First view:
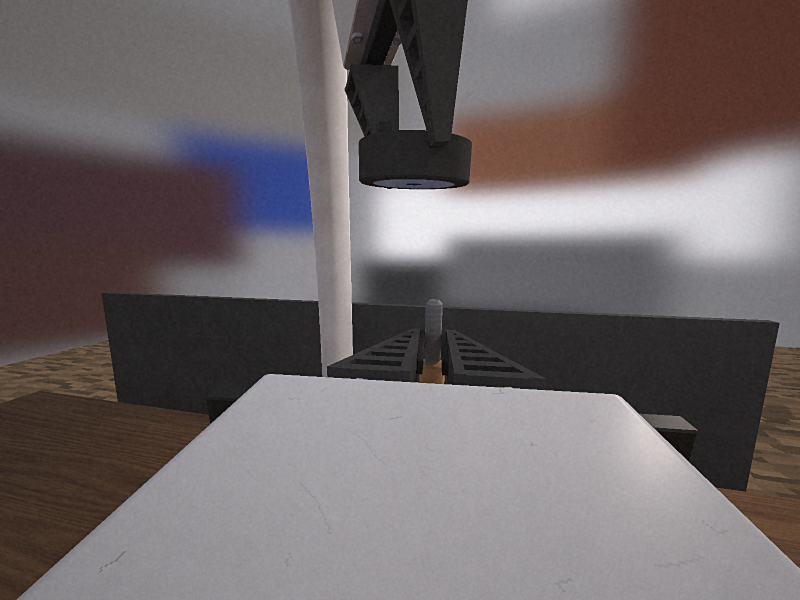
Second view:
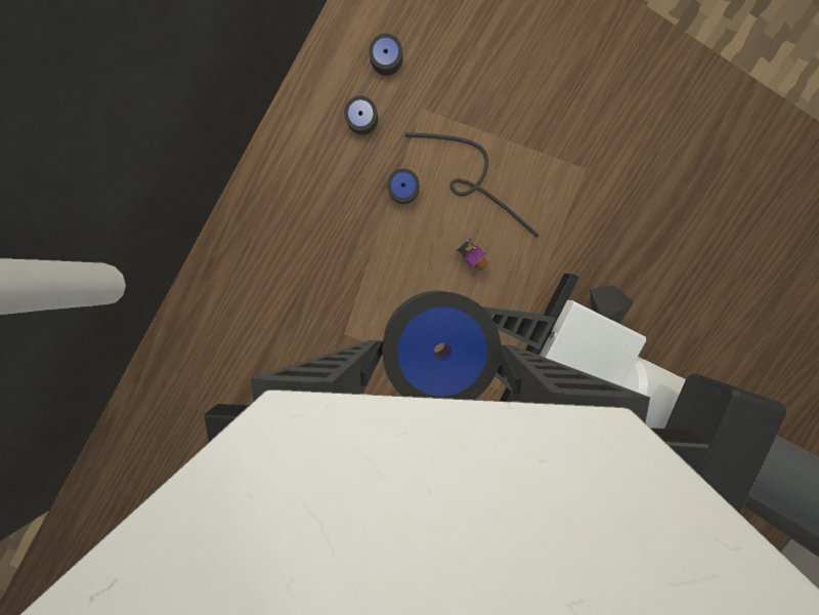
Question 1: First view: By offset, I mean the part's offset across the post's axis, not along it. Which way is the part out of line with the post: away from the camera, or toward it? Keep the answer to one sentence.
It is out of line away from the camera.
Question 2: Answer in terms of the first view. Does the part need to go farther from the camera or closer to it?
Closer to the camera, by 16.6 mm.
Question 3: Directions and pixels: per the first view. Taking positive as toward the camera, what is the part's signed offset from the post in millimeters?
-16.6 mm
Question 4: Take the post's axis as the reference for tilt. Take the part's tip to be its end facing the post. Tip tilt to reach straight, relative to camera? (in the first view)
2° toward the camera.
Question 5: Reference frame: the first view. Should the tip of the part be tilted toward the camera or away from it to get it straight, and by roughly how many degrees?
Toward the camera, 2°
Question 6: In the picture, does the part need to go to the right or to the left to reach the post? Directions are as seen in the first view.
It needs to go to the right.
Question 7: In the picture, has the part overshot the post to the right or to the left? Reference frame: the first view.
It has overshot to the left.
